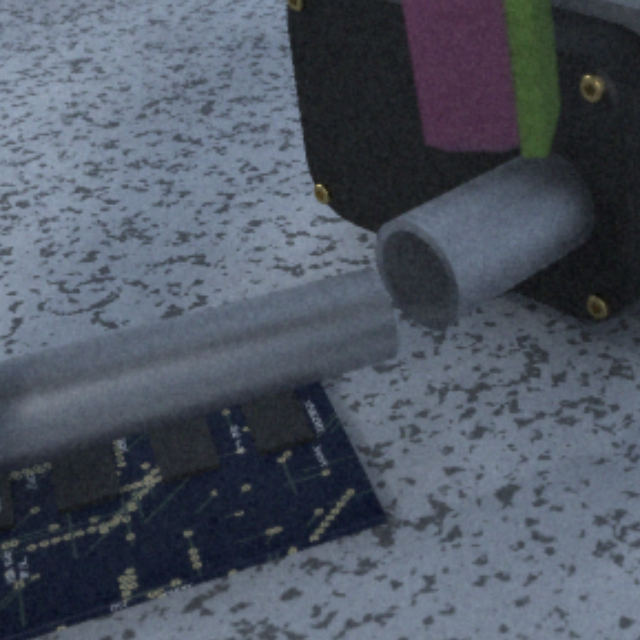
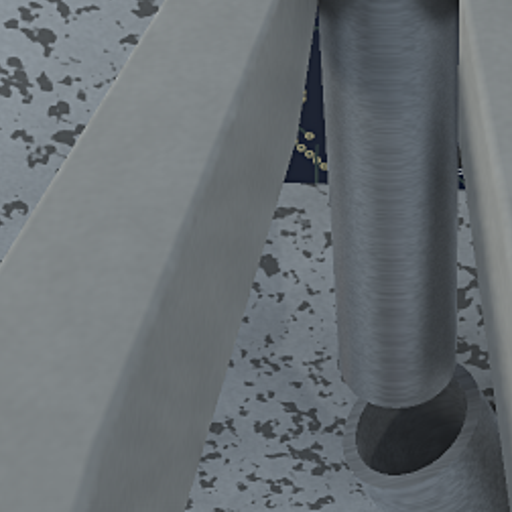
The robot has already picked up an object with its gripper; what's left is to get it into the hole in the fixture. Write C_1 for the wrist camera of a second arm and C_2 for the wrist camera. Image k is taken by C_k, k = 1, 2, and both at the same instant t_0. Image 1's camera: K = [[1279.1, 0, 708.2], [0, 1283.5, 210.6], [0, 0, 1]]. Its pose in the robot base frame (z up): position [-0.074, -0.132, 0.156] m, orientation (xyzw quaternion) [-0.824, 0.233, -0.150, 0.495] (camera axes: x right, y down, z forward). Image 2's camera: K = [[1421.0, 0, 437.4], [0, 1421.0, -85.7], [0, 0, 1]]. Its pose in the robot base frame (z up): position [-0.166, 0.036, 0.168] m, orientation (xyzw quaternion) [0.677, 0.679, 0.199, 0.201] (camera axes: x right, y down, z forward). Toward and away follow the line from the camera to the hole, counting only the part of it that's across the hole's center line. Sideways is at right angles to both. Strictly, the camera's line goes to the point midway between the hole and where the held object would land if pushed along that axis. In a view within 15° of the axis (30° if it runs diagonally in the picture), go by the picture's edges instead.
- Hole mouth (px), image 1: x=416, y=275
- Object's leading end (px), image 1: x=380, y=313
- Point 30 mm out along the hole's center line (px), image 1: x=250, y=366
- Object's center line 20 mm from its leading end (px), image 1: x=244, y=350
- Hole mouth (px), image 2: x=410, y=420
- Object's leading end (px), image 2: x=397, y=358
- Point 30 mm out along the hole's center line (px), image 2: x=303, y=257
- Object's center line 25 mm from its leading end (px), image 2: x=394, y=209
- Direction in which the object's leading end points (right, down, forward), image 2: [0.00, 0.83, 0.55]
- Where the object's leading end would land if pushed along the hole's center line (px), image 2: x=419, y=391
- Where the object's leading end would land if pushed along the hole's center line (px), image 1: x=413, y=294
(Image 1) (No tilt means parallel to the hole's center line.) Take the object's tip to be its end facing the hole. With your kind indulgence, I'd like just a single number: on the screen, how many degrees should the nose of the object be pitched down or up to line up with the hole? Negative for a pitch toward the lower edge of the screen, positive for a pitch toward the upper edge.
+14°
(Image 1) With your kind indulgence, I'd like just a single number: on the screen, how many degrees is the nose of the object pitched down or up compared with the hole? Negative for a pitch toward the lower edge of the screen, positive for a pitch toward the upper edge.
-14°
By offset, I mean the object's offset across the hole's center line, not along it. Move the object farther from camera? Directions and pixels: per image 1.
No
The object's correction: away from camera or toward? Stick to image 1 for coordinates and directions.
Toward the camera.
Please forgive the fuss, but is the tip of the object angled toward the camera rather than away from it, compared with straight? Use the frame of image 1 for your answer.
Yes
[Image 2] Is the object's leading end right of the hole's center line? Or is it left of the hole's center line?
Right
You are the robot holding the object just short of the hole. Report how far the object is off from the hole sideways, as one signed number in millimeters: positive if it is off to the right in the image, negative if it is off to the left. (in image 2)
+2.7 mm
